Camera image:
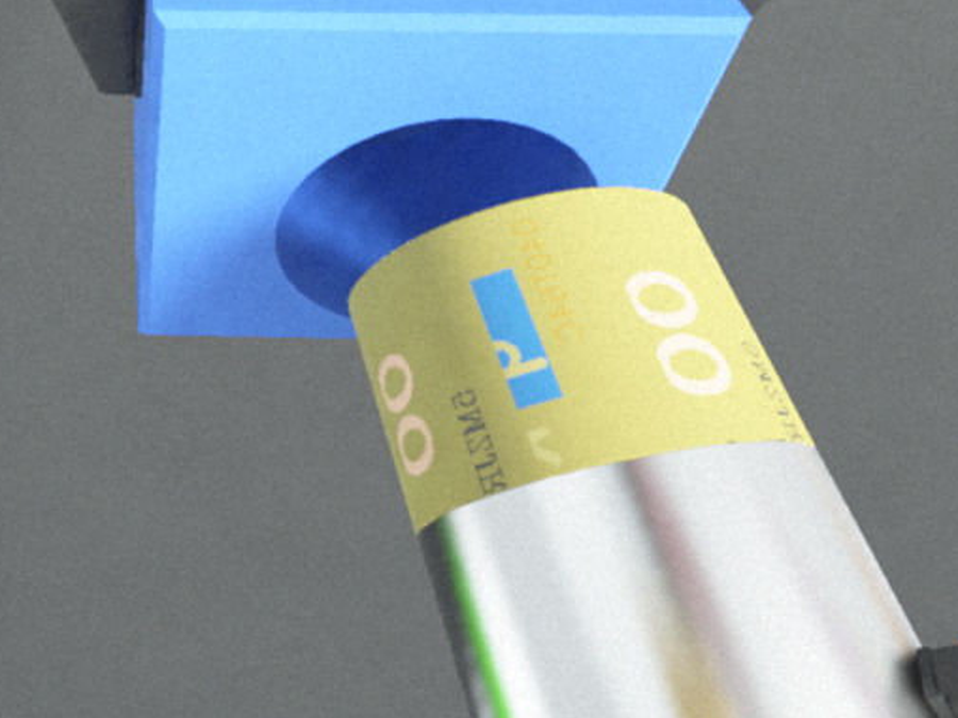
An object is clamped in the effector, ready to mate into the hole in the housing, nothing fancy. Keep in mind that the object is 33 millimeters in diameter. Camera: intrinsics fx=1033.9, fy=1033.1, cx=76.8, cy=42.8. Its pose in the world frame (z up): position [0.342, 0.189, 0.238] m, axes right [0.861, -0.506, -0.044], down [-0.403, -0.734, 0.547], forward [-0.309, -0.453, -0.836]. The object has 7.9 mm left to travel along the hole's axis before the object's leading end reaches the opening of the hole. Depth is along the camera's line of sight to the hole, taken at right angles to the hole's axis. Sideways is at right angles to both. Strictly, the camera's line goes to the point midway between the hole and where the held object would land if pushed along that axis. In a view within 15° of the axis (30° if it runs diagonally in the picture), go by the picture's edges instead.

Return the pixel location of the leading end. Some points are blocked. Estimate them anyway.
(512, 266)
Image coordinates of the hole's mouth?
(434, 231)
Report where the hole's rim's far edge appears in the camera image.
(466, 319)
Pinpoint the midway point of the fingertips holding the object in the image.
(677, 709)
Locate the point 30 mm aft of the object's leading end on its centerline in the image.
(649, 604)
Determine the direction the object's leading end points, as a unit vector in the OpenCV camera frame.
[-0.13, -0.80, 0.59]
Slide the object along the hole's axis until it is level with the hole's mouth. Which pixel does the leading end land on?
(490, 206)
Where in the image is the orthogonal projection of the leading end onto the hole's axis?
(452, 291)
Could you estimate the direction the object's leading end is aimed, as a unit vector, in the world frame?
[0.03, 0.38, -0.92]
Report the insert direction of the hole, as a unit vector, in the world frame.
[0.04, 0.10, -0.99]
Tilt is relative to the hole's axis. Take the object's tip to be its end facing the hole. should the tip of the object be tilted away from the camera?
yes
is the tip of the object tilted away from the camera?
no
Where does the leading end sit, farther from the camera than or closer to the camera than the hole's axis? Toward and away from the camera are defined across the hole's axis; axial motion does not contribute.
Closer
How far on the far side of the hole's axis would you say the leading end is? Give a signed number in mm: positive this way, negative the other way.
-1.8
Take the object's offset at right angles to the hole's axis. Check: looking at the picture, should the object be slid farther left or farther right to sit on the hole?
Farther left
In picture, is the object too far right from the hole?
Yes
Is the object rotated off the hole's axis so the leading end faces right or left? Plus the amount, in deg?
Left, 2.3 degrees
